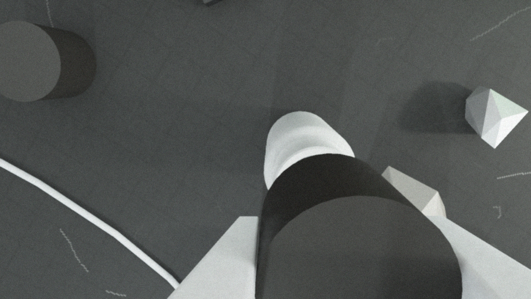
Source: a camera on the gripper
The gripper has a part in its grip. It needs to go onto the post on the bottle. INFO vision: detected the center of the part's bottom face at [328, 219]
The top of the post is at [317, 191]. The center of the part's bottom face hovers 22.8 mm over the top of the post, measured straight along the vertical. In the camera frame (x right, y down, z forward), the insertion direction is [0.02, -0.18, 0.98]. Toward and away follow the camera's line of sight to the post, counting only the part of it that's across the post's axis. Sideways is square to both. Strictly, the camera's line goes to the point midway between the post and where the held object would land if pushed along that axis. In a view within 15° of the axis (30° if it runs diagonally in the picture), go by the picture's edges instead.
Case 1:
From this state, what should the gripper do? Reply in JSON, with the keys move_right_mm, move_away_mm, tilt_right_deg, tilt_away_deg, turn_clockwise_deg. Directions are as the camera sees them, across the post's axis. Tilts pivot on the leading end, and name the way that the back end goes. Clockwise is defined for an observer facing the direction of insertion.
{"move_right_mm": -0.1, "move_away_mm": 0.3, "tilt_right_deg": 0, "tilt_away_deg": 0, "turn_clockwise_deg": 0}
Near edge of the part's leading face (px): [305, 157]
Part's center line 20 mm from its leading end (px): [344, 261]
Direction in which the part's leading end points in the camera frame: [0.02, -0.18, 0.98]
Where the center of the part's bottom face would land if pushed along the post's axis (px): [317, 189]
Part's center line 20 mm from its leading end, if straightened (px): [344, 261]
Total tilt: 0°
